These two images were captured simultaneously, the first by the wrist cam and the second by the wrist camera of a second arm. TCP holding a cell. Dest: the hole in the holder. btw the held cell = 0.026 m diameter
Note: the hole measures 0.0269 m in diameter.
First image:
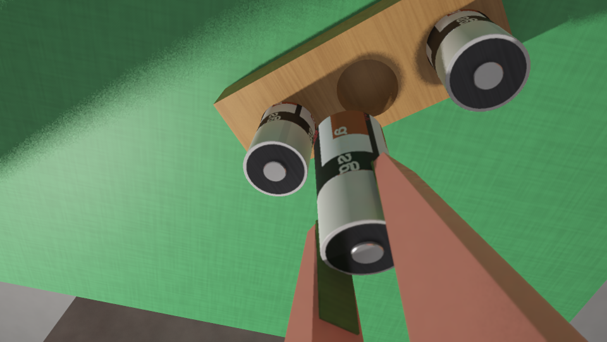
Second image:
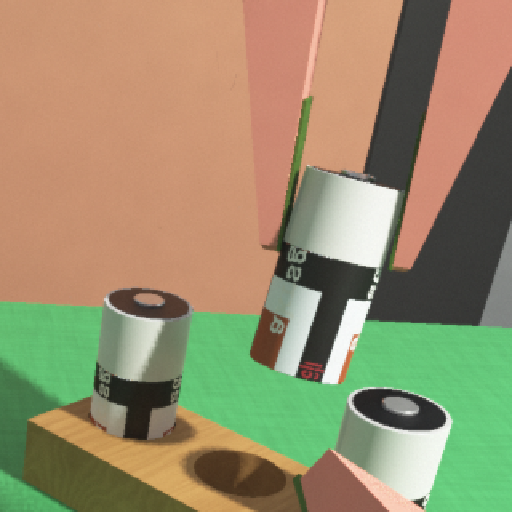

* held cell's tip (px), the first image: [348, 139]
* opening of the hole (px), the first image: [367, 89]
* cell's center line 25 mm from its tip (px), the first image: [356, 186]
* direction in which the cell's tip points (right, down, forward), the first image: [-0.02, -0.68, 0.73]
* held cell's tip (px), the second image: [295, 368]
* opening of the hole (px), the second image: [240, 472]
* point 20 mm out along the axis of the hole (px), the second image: [252, 410]
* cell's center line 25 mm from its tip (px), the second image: [325, 276]
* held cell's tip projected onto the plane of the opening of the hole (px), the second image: [269, 485]
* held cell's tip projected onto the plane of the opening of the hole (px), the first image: [348, 101]
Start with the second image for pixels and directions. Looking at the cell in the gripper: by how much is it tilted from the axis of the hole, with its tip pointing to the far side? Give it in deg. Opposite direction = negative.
-11
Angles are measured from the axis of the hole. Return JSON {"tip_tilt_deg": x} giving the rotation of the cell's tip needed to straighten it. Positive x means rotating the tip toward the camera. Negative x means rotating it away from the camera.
{"tip_tilt_deg": -11}
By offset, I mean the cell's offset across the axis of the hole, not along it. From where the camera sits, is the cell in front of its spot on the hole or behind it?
in front
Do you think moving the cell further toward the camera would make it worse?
Yes
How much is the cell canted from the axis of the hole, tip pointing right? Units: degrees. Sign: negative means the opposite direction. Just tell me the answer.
-5
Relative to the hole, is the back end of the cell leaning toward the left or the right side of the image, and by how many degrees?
Toward the right side, 5 degrees
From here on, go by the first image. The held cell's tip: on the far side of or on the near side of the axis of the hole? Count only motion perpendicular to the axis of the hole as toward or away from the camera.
far side
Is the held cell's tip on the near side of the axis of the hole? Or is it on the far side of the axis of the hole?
far side
